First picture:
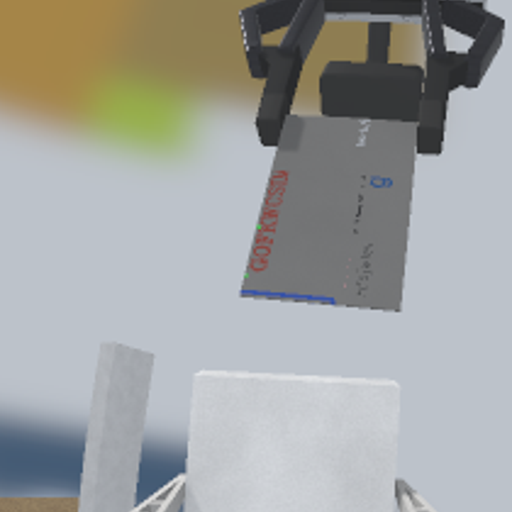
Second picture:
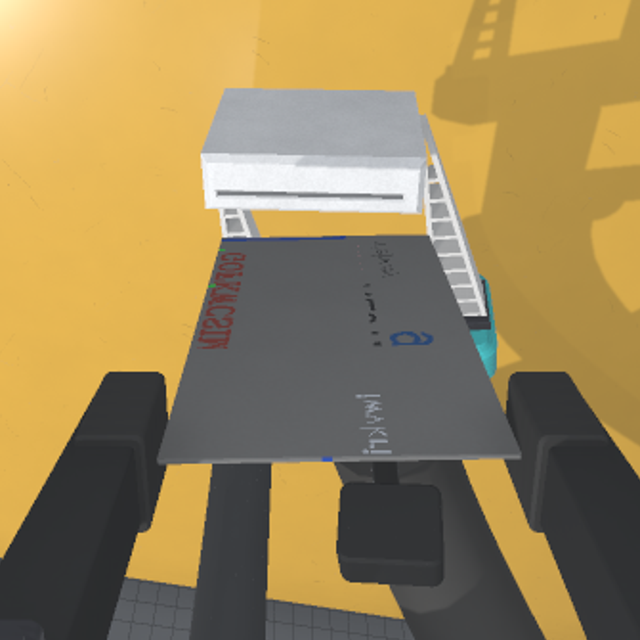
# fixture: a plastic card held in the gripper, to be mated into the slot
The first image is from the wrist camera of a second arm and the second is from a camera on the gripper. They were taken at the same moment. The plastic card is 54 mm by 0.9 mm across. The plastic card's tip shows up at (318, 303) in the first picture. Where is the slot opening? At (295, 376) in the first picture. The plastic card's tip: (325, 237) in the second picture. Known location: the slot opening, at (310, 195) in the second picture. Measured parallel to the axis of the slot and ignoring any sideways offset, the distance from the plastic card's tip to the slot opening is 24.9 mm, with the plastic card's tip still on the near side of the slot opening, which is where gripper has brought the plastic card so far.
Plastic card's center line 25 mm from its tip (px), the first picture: (329, 240)
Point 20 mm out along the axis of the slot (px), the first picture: (300, 315)
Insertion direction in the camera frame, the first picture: [-0.06, 0.99, -0.14]
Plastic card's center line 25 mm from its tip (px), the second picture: (327, 279)
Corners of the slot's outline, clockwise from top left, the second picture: (220, 191), (401, 195), (400, 200), (220, 196)
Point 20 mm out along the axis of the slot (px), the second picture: (306, 235)
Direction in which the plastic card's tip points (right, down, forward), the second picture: [0.00, -0.30, 0.95]
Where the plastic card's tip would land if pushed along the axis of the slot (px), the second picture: (327, 187)
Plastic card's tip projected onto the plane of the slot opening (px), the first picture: (313, 378)
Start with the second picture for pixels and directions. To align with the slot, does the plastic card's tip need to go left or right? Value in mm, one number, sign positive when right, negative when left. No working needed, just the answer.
-5.1
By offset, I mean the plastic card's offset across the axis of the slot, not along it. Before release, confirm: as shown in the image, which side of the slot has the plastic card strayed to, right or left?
Right
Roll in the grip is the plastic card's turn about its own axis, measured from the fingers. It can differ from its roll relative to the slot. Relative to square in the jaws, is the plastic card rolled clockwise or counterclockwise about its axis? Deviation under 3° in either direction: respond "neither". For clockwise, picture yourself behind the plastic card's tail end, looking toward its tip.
neither
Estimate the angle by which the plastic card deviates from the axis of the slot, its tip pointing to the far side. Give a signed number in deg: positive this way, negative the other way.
13
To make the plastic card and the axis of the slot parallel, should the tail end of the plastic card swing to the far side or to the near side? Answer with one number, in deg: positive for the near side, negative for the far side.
-13
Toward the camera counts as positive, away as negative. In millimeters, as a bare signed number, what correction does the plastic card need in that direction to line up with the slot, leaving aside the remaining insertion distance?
-3.2
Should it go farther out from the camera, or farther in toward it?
Farther out from the camera, 3.2 mm.
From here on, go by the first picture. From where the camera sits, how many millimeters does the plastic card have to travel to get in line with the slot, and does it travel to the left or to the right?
5.7 mm, to the left
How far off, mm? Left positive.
-5.7 mm
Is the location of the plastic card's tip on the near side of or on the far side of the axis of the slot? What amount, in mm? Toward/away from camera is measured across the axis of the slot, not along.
2.0 mm to the far side
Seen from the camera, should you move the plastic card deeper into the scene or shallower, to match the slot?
Shallower
